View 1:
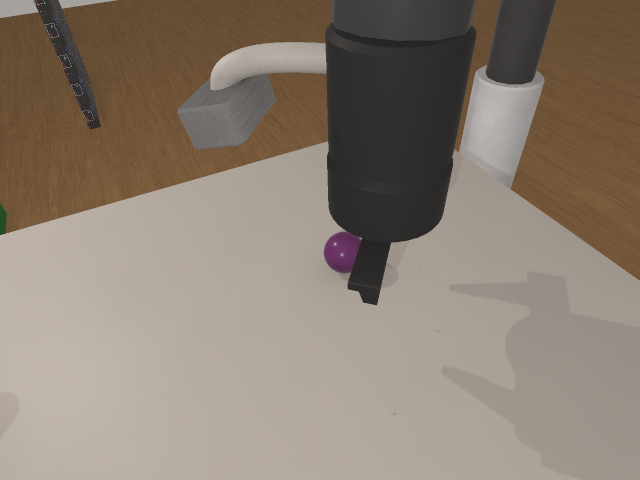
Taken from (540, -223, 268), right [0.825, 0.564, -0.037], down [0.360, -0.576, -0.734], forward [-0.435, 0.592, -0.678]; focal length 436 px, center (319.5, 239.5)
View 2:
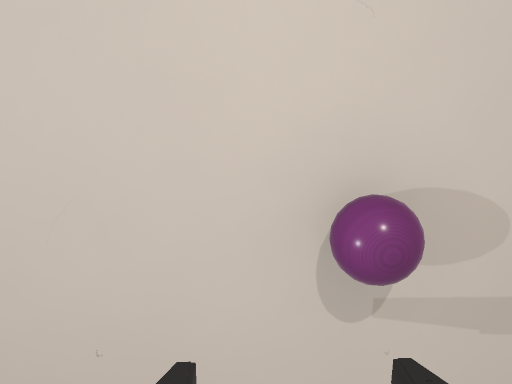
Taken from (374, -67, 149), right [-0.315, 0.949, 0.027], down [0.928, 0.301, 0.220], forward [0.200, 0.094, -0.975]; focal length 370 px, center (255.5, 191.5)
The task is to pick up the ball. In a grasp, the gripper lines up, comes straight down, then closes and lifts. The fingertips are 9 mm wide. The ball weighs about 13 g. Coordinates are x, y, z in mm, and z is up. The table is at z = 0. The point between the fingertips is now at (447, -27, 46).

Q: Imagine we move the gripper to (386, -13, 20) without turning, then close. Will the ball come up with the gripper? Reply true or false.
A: false

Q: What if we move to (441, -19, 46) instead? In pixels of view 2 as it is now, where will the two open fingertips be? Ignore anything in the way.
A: (225, 362) and (421, 359)
